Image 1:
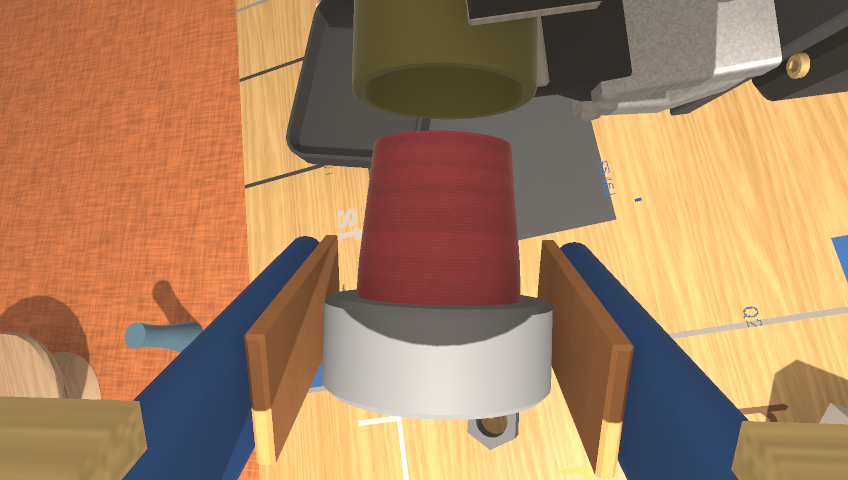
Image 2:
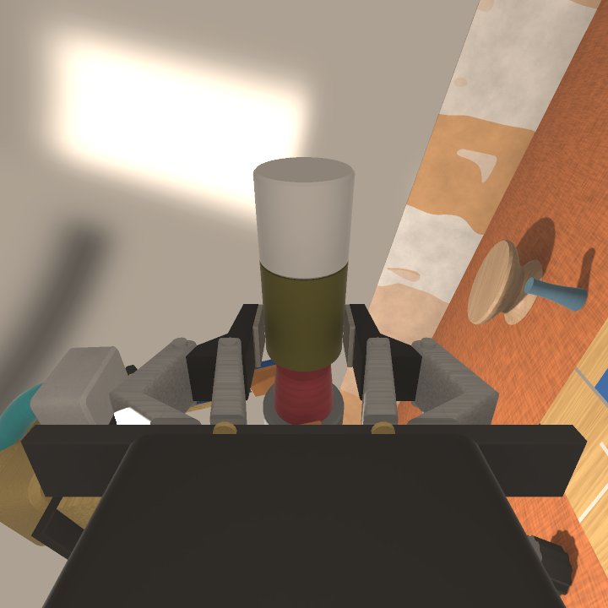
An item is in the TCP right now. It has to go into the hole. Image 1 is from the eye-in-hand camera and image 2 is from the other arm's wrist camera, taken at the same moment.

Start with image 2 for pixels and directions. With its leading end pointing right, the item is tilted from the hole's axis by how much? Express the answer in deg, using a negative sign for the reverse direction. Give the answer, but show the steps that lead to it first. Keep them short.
Leading end at [303, 361]
30 mm back along its center line: [303, 407]
If it were straight, that would be at [303, 407]
The difference has a component of 0.0 px left
At about 2.08 px/mm, that's 0.0 / 2.08 = 0.0 mm
Its back end leans asin(0.0 / 30) = 0° that way
Answer: 0
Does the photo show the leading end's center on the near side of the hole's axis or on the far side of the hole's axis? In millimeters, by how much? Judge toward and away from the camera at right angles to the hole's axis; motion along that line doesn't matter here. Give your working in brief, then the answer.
Image 2: leading end at [303, 361], hole at [304, 345]
Image 1: leading end at [442, 146], hole at [443, 96]
Let g be the gap along the axis, d the offset away from image 2's camera, and s the offset to the right in image 2
s ≈ -0.2 mm
In image 2 it looks 6.9 mm out along the axis: 0.76 g - 0.65 d = 6.9
In image 1 it looks 0.0 mm across the axis (right is positive): -1.0 d = 0.0
Solving: g = 9.1 mm, d = 0.0 mm
Answer: 0.0 mm
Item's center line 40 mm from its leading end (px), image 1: [435, 377]
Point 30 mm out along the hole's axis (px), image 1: [439, 267]
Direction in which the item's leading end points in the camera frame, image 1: [0.03, -1.00, 0.02]
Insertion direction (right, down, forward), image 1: [0.02, -1.00, 0.02]
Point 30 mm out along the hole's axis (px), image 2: [304, 394]
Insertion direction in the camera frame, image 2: [0.00, -0.83, -0.56]
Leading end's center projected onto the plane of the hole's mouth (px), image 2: [303, 345]
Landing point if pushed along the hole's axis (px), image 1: [443, 95]
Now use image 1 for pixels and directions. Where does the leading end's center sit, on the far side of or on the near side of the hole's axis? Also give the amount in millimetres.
Near side, 0.2 mm
